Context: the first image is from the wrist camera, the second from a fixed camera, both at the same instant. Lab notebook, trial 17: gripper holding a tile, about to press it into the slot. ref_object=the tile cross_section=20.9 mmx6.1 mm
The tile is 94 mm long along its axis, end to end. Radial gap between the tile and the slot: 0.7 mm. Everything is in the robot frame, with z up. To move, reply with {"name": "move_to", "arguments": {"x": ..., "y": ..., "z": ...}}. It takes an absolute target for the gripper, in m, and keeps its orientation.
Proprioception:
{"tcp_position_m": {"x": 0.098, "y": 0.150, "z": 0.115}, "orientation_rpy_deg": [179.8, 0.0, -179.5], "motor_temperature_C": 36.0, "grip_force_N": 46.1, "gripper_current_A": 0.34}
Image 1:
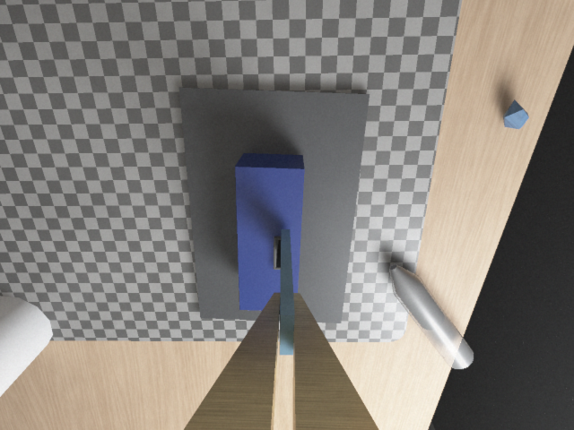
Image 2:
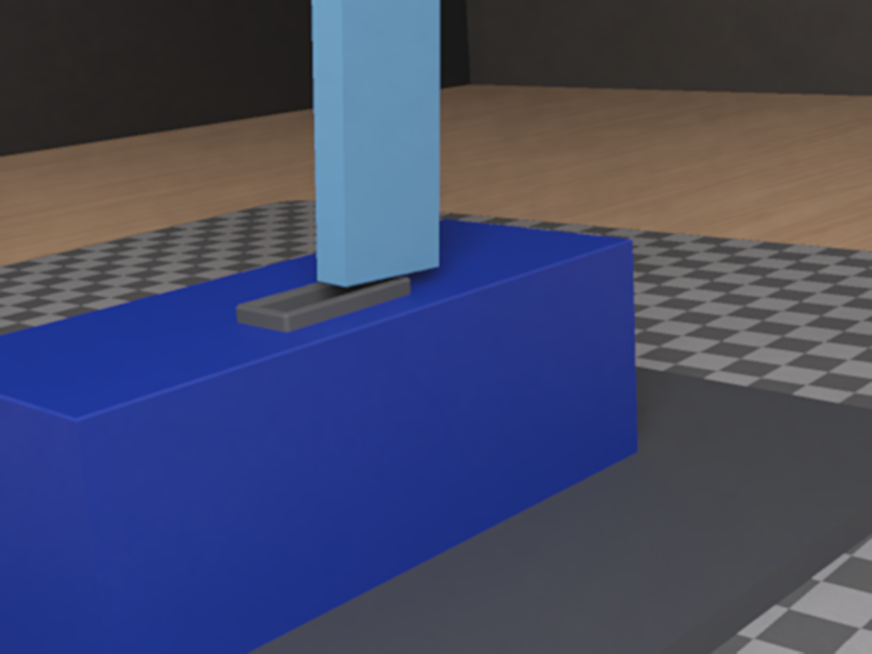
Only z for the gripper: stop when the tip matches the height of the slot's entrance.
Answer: {"name": "move_to", "arguments": {"x": 0.098, "y": 0.150, "z": 0.114}}
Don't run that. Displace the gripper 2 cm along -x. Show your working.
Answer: Now at {"x": 0.098, "y": 0.150, "z": 0.115}
Move by {"x": -0.020, "y": 0.000, "z": 0.000}
x: 0.098 - 0.020 = 0.078
y: 0.150 + 0.000 = 0.150
z: 0.115 + 0.000 = 0.115
Final answer: {"name": "move_to", "arguments": {"x": 0.078, "y": 0.150, "z": 0.115}}
